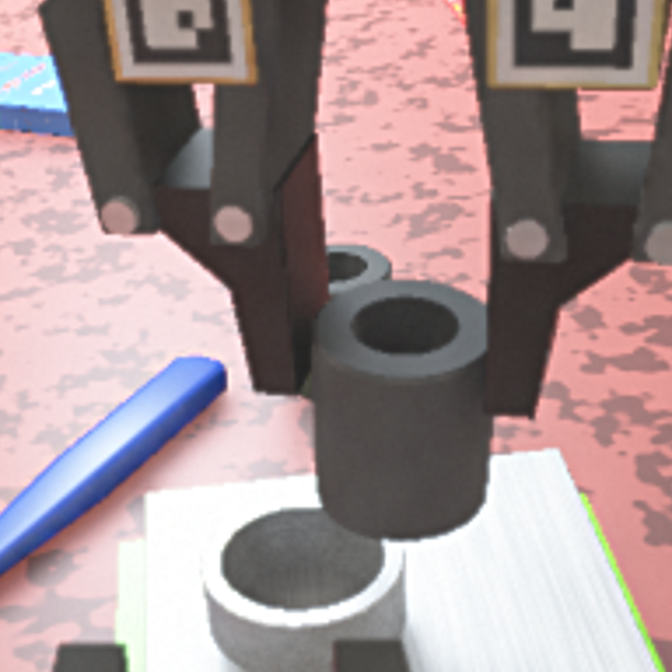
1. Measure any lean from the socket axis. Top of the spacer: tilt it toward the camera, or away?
Away
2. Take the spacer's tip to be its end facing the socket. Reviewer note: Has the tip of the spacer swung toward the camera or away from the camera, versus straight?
The tip has swung 4° away from the camera.
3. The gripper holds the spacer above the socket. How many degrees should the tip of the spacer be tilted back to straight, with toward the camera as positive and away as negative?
+4°
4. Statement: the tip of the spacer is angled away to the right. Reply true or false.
false
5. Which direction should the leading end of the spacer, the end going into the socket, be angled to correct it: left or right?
right
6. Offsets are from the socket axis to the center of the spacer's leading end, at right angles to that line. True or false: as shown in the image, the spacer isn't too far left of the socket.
True
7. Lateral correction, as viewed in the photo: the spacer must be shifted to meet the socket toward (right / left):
Left
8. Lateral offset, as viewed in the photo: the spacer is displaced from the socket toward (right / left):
Right
